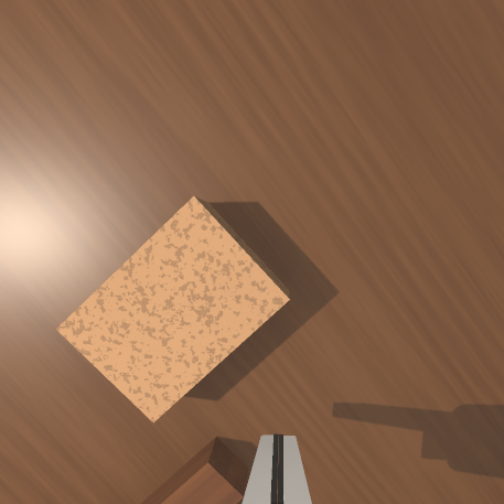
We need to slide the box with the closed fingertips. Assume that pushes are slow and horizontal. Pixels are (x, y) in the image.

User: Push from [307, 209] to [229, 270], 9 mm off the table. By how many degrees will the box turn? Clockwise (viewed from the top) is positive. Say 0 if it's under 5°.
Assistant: 0
